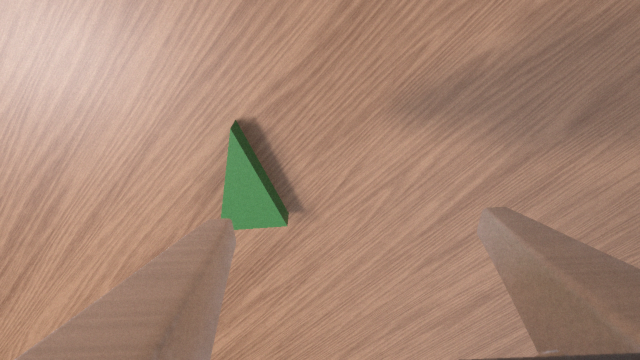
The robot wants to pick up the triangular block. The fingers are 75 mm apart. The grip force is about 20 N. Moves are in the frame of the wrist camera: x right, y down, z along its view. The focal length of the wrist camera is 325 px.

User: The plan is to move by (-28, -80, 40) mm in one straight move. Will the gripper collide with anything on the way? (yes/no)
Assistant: no

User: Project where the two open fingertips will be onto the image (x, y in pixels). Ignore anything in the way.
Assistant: (193, 29) and (368, 21)

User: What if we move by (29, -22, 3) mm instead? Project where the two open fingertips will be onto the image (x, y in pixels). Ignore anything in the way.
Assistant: (329, 158) and (567, 148)

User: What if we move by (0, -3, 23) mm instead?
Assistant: (250, 214) and (449, 205)

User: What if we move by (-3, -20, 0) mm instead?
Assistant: (224, 164) and (469, 153)

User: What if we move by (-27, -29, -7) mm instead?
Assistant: (133, 134) and (397, 122)

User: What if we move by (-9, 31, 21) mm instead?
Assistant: (223, 306) and (426, 298)

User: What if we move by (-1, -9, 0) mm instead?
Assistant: (231, 201) and (476, 190)

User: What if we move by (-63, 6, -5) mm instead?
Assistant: (12, 254) and (268, 243)
